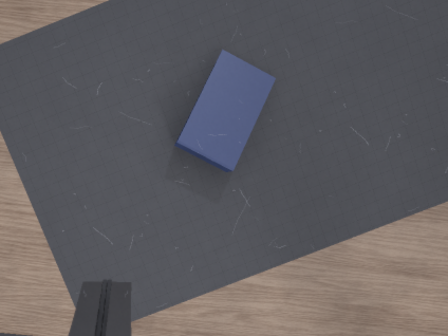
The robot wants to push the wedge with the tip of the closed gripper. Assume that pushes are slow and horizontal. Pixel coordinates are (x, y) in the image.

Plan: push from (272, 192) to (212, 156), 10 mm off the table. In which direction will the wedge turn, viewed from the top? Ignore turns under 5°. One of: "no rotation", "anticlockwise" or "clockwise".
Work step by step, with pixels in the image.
In the image, it goes mostly left.
The center of mass is at (220, 122).
The push's line passes below the center of mass.
Pushing left, below the center of mass, turns it clockwise.
Answer: clockwise
